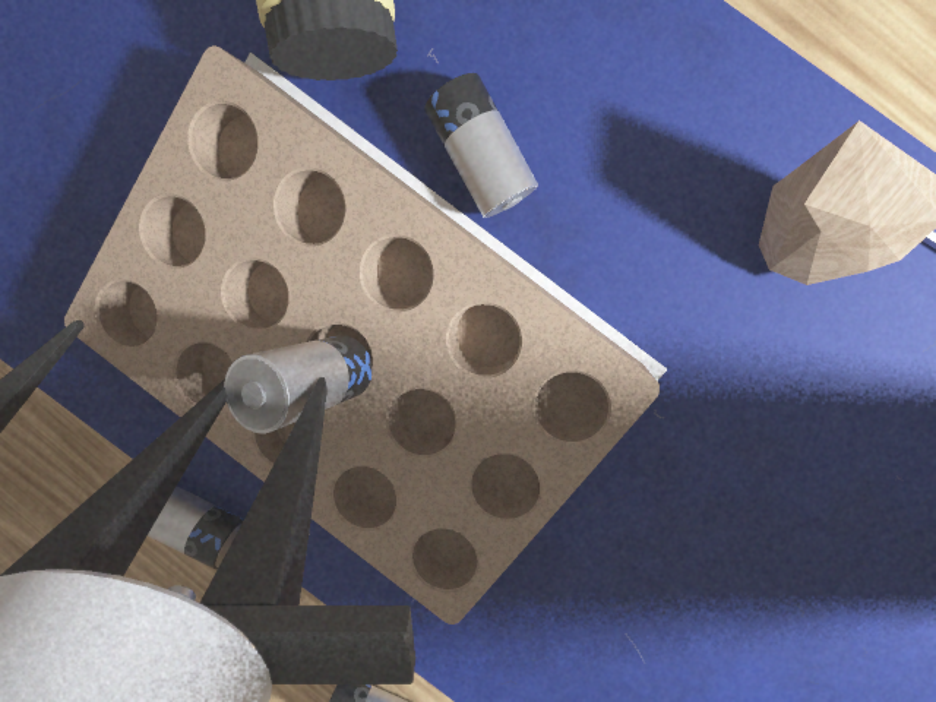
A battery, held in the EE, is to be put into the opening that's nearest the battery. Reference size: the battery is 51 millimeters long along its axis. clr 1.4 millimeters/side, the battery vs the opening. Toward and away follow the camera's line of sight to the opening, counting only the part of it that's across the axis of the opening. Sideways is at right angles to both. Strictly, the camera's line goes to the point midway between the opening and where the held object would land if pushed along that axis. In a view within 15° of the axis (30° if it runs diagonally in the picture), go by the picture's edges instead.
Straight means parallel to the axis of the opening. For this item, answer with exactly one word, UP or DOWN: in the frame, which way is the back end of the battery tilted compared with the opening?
UP

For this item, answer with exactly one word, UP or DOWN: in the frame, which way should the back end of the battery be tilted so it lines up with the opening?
DOWN

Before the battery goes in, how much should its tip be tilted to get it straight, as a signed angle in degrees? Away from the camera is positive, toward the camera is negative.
+10°

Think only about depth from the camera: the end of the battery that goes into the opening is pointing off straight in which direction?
Toward the camera

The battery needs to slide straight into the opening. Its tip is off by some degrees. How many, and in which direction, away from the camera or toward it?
10 degrees, toward the camera.

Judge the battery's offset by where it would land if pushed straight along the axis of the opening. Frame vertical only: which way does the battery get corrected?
Toward the top

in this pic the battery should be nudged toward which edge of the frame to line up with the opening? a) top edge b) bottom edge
a

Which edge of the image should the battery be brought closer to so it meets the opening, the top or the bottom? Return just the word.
top

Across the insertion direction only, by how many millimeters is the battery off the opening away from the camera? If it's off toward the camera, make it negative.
-4 mm

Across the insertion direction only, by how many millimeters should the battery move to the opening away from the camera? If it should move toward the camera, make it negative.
+4 mm
